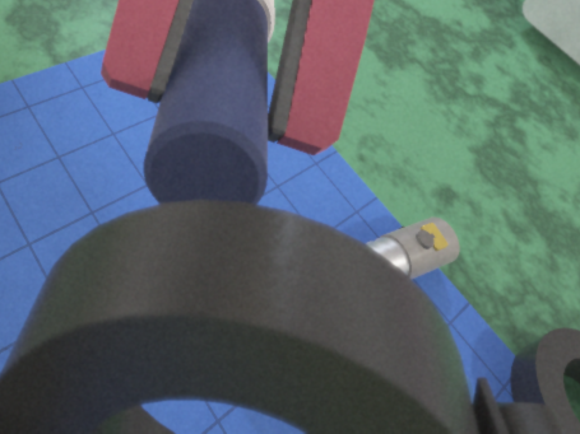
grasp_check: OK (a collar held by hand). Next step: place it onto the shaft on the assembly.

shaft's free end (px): (204, 179)
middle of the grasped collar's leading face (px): (237, 371)
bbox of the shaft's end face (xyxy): [150, 133, 258, 222]
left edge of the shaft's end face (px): (150, 172)
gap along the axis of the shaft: 22 mm
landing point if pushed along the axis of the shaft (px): (245, 202)
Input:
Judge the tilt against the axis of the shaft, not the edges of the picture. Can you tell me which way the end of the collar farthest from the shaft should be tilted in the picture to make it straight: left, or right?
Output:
Right
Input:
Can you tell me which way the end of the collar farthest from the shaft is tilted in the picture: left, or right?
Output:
Left
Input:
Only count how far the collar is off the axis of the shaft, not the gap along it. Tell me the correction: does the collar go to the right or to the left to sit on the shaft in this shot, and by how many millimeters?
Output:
To the left, 5 millimeters
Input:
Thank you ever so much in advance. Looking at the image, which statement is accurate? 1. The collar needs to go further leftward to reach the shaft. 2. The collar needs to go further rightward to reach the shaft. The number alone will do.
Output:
1
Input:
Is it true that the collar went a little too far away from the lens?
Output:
Yes
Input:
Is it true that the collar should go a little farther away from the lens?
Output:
No
